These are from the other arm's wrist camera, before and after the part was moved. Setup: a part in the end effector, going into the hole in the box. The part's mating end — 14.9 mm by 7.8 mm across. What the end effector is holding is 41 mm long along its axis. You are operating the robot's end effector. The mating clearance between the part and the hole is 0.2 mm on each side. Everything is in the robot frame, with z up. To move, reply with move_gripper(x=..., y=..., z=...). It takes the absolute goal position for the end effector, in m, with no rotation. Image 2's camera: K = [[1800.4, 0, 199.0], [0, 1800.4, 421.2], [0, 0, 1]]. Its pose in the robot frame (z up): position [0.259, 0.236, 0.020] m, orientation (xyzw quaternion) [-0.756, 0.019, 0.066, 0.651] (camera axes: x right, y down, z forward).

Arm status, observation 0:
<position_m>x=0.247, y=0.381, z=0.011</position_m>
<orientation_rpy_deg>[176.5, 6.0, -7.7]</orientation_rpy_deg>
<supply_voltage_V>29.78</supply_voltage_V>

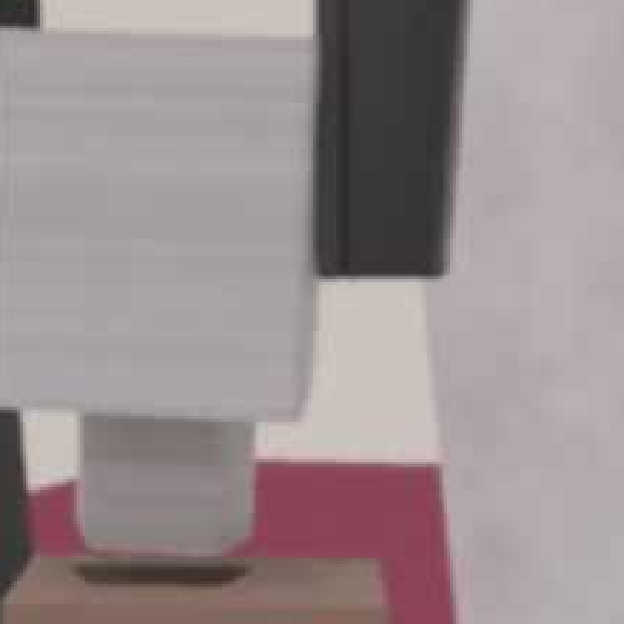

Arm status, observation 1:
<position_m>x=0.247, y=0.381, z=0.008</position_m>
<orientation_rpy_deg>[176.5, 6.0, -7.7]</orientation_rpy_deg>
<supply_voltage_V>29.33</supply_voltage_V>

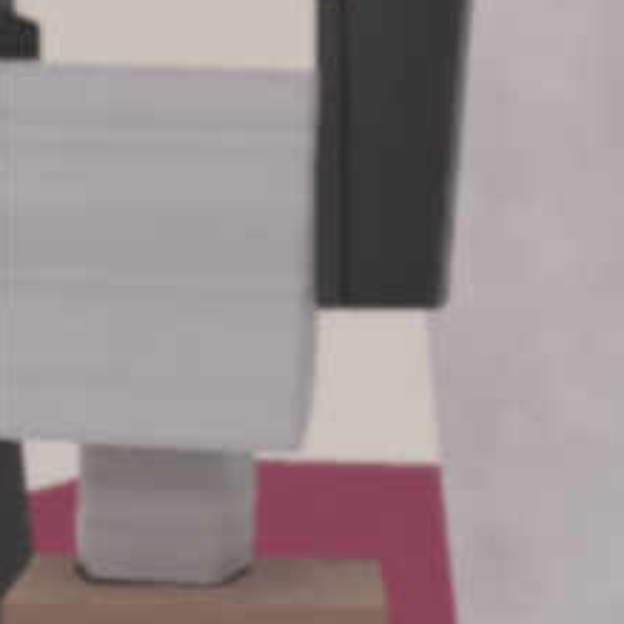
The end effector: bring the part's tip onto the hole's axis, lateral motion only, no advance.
move_gripper(x=0.247, y=0.381, z=0.008)
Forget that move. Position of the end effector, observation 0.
x=0.247, y=0.381, z=0.011
